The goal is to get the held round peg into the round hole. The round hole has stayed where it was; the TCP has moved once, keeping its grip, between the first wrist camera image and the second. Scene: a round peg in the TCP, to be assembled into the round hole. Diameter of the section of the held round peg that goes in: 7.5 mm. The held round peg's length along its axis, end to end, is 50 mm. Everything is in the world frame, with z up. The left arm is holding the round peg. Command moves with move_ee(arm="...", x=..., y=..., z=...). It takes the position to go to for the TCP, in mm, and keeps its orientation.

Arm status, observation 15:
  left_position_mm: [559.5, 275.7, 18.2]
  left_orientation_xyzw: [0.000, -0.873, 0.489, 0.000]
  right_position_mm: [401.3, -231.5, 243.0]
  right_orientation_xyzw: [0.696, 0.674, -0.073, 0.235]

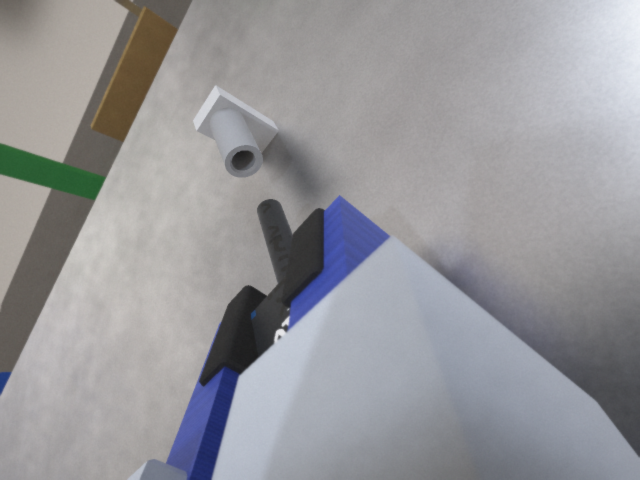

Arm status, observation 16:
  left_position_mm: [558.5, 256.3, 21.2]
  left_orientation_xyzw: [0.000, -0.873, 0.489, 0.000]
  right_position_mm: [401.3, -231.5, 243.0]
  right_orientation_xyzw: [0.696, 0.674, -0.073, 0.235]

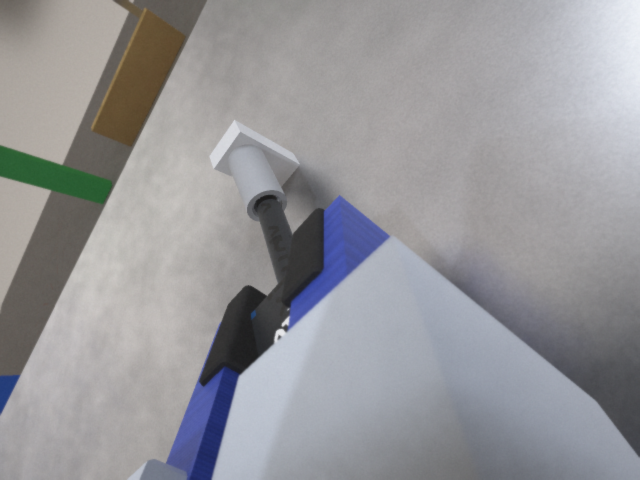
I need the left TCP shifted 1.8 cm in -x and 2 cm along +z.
move_ee(arm="left", x=540.5, y=256.3, z=41.2)

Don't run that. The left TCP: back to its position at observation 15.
move_ee(arm="left", x=559.5, y=275.7, z=18.2)
